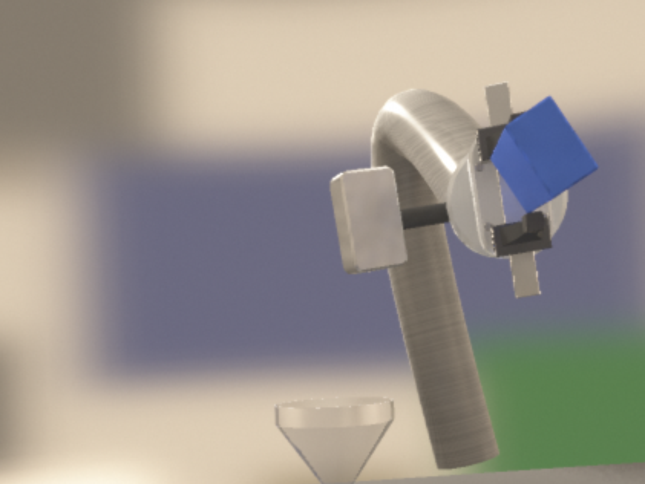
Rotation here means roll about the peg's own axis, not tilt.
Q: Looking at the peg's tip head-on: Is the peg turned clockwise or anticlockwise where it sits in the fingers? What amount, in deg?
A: Anticlockwise, 25°
